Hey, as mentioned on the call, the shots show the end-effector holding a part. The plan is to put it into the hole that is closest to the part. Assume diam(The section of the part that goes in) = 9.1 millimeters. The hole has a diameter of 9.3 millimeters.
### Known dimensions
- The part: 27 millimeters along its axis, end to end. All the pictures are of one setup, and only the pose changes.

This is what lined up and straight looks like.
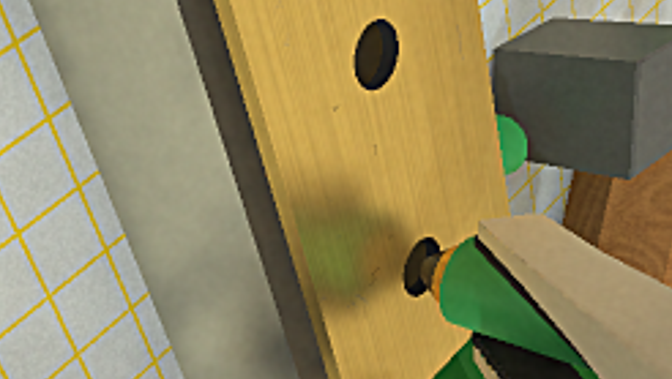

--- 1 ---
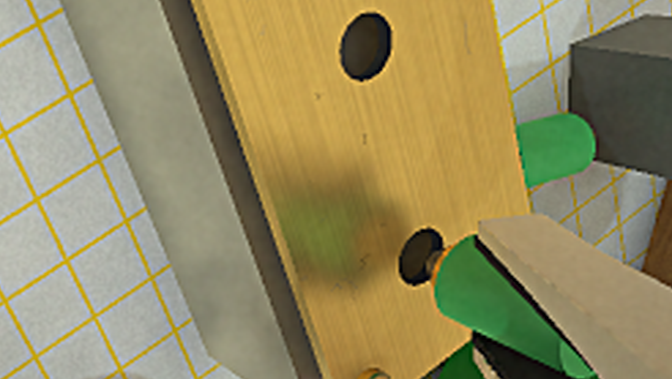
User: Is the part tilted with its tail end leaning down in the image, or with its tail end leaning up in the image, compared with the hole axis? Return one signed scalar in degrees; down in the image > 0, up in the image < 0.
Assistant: +0.5
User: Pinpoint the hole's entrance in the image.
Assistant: (421, 257)
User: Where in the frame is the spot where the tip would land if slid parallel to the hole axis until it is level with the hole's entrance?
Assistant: (421, 257)

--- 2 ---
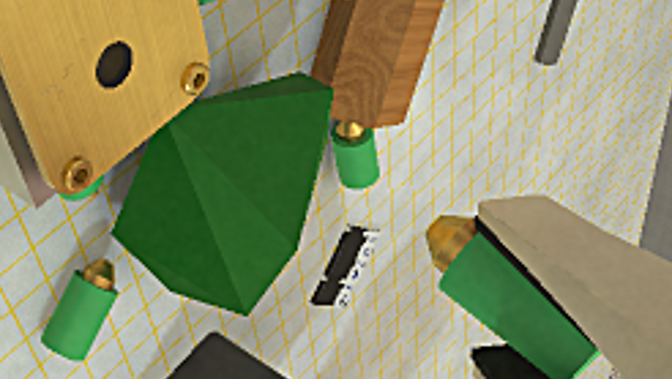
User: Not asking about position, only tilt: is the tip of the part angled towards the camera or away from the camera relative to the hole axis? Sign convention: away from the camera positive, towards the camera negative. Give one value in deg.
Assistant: -9.9
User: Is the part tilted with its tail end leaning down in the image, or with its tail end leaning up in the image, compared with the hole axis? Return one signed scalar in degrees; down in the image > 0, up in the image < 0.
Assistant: +11.5
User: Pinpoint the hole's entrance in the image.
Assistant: (114, 65)
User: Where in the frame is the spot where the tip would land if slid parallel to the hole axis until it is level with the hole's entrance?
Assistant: (118, 73)
